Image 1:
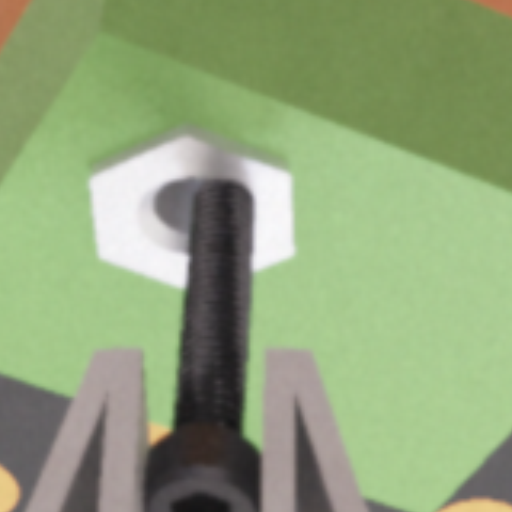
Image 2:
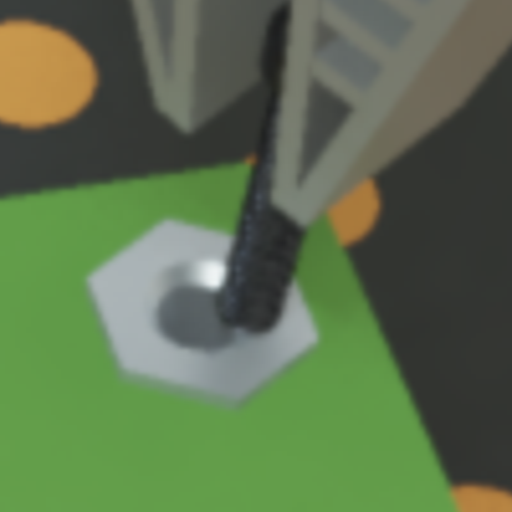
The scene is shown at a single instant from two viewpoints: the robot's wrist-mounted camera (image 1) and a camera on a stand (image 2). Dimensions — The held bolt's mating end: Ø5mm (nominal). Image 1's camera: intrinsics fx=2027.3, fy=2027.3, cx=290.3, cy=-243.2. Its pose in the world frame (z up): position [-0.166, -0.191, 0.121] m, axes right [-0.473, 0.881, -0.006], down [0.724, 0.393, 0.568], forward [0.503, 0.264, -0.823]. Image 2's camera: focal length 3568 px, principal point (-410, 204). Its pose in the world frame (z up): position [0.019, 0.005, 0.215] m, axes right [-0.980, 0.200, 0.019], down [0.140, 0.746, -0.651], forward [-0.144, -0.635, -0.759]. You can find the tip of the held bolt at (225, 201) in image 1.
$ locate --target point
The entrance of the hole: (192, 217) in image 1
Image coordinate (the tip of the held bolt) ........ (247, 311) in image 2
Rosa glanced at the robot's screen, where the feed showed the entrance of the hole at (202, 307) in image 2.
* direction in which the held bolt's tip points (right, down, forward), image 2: [-0.06, 0.69, 0.72]

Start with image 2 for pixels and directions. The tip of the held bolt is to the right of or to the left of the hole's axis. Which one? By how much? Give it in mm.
right, 3.2 mm
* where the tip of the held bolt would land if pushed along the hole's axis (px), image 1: (225, 198)

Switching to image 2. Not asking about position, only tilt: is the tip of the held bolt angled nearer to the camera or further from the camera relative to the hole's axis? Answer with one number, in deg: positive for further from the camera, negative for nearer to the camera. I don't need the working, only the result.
-4

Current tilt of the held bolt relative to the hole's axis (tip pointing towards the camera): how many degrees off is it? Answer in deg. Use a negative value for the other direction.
4
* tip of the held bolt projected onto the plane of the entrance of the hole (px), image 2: (247, 314)
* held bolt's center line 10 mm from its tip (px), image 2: (274, 216)

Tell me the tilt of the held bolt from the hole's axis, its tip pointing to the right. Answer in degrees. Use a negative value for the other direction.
-1
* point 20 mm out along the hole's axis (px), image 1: (179, 441)
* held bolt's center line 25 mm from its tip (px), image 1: (204, 475)

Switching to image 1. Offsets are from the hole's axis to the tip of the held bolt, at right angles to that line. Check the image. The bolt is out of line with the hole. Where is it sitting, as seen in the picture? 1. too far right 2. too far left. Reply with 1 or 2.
1
